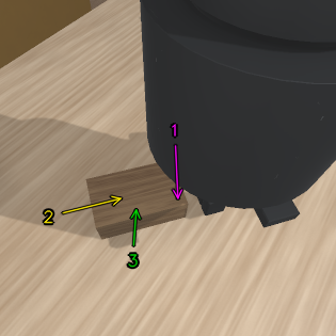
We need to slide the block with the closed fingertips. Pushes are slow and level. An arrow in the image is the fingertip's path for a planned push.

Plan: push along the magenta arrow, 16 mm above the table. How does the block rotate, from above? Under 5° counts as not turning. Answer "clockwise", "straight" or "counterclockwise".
clockwise
